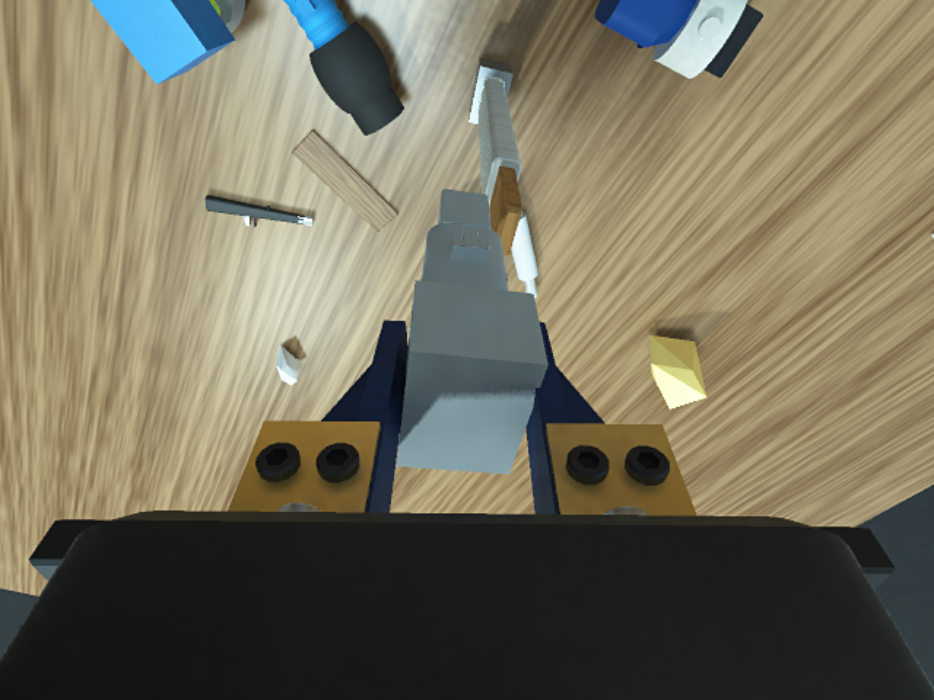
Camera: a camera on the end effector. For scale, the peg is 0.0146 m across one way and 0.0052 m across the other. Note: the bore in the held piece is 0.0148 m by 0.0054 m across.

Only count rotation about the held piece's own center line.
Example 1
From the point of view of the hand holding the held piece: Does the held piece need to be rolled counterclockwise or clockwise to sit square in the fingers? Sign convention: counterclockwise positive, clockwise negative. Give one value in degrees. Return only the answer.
+8

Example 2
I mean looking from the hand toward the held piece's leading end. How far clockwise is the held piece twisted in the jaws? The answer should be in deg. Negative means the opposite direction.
+8

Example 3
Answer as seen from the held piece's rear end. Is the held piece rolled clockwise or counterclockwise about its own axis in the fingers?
clockwise

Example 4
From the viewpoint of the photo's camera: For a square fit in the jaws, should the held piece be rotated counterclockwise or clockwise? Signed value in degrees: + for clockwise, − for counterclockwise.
-8
